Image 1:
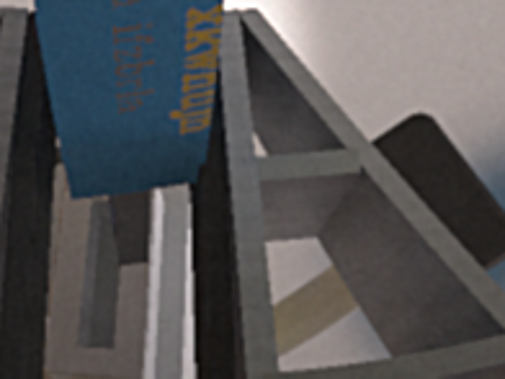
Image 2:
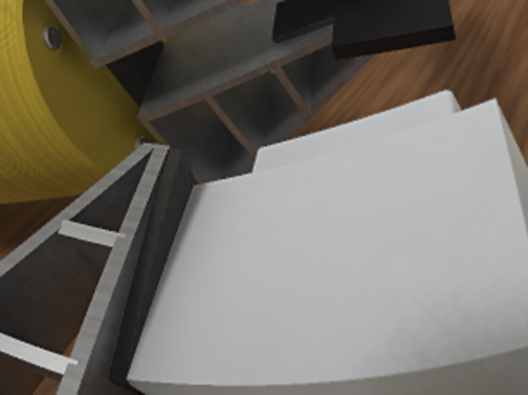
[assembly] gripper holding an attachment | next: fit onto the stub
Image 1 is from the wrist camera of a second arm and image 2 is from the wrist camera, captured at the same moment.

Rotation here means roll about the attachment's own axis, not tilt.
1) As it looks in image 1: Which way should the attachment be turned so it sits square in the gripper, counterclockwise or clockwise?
counterclockwise
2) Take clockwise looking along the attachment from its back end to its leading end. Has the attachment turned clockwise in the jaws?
no
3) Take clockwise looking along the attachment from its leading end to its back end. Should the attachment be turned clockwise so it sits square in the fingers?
no
